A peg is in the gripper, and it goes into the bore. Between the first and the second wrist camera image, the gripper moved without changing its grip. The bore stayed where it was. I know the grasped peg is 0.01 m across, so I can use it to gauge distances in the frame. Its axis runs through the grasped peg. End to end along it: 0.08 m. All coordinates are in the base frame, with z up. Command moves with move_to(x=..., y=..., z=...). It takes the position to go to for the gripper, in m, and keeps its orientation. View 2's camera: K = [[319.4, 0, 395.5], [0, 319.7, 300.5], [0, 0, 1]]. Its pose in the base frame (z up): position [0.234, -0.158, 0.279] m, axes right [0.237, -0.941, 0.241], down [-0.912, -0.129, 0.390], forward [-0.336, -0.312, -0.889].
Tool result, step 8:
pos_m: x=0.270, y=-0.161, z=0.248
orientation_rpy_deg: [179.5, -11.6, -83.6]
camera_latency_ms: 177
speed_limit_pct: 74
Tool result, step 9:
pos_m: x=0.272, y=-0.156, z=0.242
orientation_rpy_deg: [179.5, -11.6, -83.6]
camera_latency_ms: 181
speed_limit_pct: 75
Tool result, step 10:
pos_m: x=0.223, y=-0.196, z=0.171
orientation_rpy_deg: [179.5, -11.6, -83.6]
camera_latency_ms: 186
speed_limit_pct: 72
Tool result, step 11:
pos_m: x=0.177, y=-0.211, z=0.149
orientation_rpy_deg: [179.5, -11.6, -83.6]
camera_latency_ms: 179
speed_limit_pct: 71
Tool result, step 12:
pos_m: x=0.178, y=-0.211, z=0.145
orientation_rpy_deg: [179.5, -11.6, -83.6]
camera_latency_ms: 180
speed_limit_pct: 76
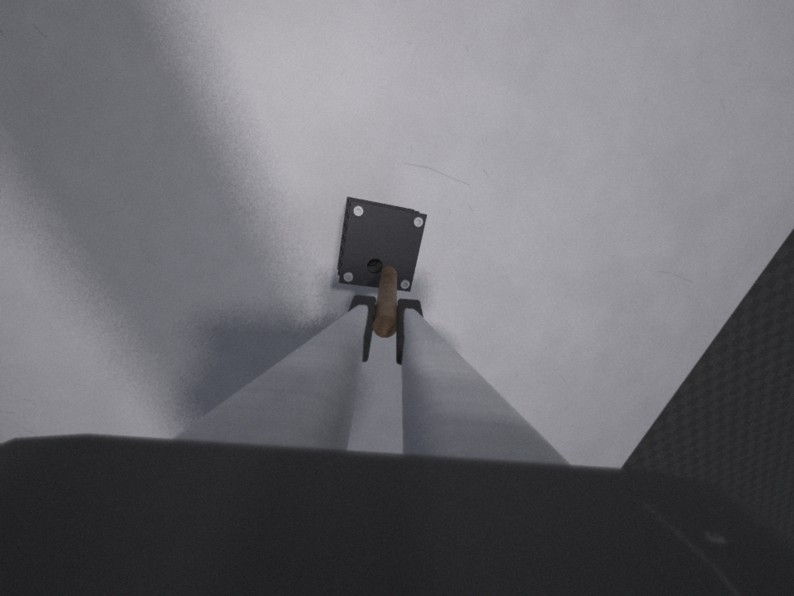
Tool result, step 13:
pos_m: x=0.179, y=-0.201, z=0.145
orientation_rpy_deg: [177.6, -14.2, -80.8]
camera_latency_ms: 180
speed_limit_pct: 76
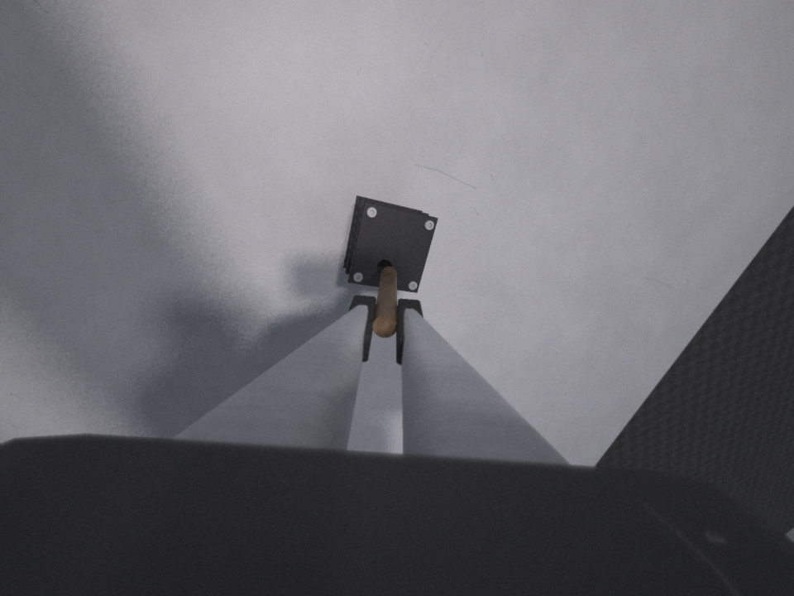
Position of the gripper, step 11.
x=0.177, y=-0.211, z=0.149
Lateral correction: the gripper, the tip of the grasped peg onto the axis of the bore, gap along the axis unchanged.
move_to(x=0.179, y=-0.201, z=0.145)
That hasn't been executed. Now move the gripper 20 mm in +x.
move_to(x=0.199, y=-0.201, z=0.145)
